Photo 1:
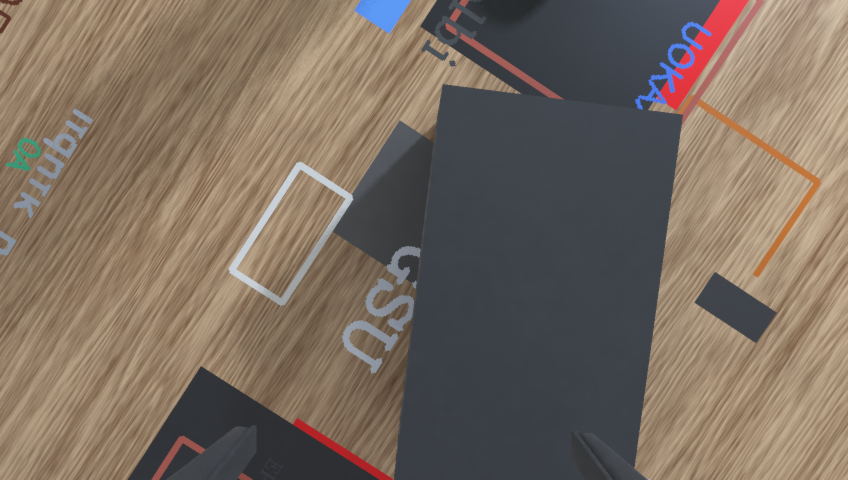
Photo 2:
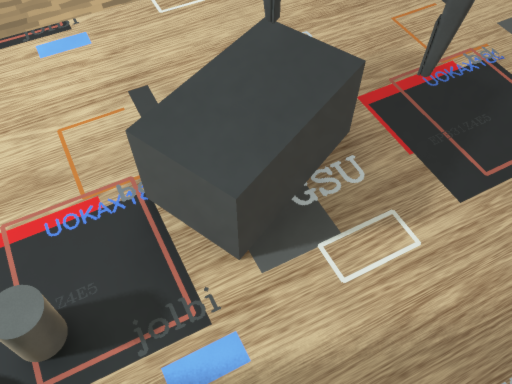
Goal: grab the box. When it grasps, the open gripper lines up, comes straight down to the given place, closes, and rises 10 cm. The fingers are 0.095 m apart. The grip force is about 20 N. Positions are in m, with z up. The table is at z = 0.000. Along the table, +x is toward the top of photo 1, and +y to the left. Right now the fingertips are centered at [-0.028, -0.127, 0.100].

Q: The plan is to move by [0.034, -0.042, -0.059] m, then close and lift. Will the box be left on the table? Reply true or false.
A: false

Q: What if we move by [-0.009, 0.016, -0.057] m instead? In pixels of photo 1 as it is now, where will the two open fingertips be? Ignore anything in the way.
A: [260, 404] and [492, 409]
